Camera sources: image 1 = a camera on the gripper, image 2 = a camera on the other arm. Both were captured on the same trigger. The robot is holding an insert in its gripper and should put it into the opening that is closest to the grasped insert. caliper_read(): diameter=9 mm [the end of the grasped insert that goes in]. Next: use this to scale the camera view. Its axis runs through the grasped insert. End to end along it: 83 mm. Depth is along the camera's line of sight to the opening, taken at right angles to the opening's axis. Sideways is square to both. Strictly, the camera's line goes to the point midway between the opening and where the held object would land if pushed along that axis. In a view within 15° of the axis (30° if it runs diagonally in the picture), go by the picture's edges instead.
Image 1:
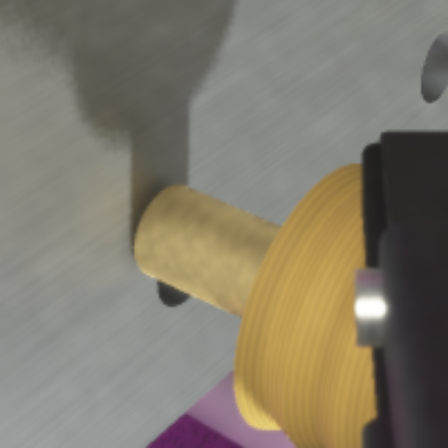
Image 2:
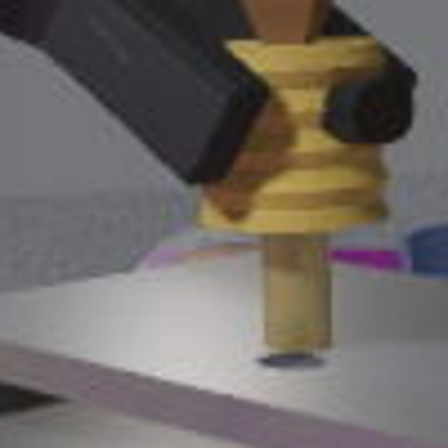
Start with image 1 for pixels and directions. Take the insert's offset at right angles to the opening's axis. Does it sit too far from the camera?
No.
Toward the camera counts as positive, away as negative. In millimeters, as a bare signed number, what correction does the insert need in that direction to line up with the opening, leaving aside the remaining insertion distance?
-7
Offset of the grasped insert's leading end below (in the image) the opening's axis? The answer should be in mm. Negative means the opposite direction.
-2
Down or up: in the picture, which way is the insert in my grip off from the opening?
up
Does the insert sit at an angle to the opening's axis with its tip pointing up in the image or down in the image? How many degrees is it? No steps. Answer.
Up, 2°
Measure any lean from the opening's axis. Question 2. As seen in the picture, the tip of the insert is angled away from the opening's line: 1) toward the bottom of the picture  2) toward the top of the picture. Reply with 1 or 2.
2
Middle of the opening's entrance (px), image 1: (185, 261)
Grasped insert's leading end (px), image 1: (162, 227)
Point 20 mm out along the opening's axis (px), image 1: (360, 331)
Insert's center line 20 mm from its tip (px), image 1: (339, 306)
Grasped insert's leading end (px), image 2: (298, 346)
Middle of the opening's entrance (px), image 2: (291, 361)
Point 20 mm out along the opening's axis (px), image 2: (292, 207)
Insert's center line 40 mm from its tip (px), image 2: (288, 44)
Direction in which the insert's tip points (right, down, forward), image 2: [0.04, 0.99, 0.14]
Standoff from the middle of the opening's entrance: 0 mm
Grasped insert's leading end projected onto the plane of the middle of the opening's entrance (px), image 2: (298, 348)
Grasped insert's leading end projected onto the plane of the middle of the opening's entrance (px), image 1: (159, 226)
